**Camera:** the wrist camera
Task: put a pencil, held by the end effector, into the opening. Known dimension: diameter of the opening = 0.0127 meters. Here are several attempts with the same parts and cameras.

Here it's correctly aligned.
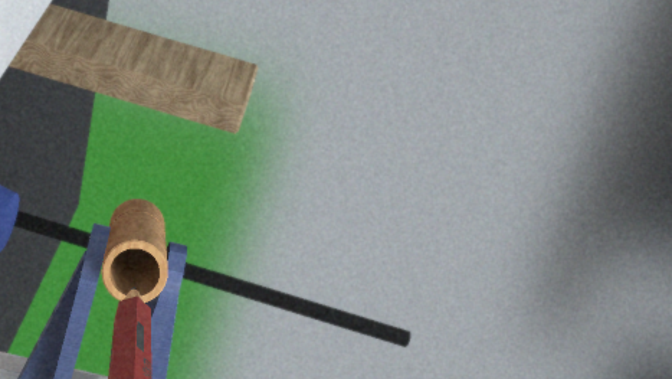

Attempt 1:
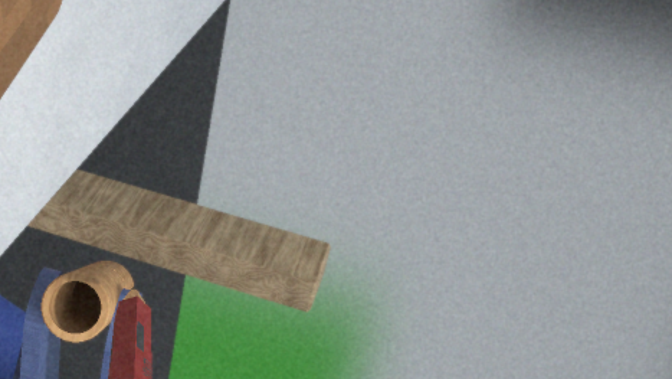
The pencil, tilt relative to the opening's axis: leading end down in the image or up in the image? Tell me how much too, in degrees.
Up, 11.5°
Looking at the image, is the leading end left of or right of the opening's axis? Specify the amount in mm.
Right, 14.3 mm
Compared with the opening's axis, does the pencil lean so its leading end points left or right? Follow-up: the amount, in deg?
Left, 5.3°
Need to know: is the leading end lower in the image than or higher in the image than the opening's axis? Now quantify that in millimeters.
Higher, 4.7 mm
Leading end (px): (134, 288)
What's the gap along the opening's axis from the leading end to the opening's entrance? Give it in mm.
Can't tell exactly from nearly end-on: probably 0 to 23 mm. A look from the side would help.

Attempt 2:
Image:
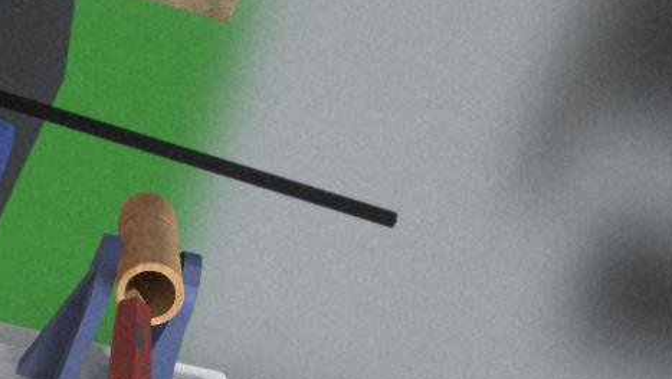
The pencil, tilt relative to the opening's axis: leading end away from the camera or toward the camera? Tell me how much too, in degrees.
Away, 7.5°
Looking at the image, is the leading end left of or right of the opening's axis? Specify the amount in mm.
Left, 3.8 mm
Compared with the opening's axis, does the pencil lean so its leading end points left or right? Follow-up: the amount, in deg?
Right, 0.7°
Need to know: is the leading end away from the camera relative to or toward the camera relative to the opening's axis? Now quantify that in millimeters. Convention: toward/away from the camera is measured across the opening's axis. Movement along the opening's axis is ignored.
Toward, 3.4 mm
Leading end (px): (134, 288)
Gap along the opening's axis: 3.9 mm

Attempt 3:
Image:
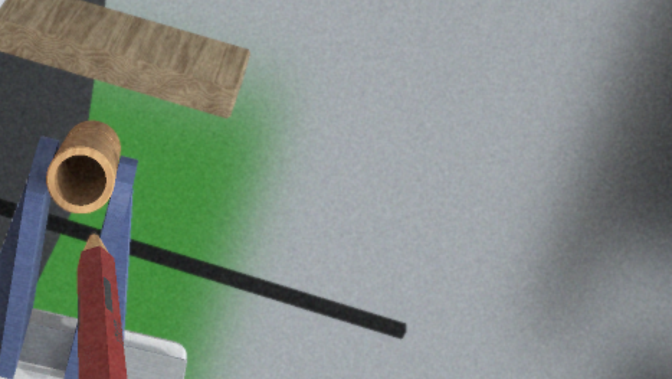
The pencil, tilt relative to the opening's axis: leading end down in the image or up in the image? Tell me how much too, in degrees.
Up, 6.8°
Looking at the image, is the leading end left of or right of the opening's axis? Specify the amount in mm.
Right, 3.8 mm
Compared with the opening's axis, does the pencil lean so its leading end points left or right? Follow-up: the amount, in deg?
Left, 4.1°
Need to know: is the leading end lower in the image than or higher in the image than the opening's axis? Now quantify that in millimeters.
Lower, 10.1 mm
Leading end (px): (93, 232)
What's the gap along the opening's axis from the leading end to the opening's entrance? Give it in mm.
Can't tell exactly from nearly end-on: probably 9 to 35 mm. A look from the side would help.
